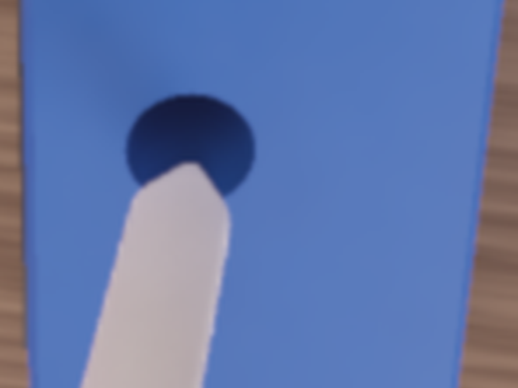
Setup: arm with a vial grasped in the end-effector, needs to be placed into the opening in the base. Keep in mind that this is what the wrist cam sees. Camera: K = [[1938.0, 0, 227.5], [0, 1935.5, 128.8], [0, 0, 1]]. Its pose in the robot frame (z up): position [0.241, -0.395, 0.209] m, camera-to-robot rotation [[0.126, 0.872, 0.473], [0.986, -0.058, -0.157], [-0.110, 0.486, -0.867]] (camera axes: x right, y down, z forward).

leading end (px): (190, 174)
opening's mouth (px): (190, 150)
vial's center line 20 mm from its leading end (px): (165, 284)
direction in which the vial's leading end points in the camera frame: [0.10, -0.50, 0.86]
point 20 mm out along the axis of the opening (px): (197, 259)
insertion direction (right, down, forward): [-0.05, -0.49, 0.87]
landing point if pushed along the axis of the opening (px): (190, 172)
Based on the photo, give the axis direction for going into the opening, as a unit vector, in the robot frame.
[-0.03, -0.15, -0.99]
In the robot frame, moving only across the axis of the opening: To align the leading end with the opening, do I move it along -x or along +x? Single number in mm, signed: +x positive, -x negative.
-2.5
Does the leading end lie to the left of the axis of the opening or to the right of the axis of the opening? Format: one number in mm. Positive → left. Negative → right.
0.2
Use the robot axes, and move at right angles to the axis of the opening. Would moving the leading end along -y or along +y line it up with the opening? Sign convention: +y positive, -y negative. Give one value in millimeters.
0.4
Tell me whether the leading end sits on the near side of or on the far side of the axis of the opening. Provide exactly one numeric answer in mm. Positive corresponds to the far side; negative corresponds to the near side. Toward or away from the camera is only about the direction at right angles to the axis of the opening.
2.5
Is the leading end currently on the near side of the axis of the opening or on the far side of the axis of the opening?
far side
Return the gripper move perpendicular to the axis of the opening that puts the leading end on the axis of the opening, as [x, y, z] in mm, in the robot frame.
[-2.5, 0.4, 0.0]
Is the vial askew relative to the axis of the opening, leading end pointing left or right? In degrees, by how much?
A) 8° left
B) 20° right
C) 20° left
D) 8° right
D
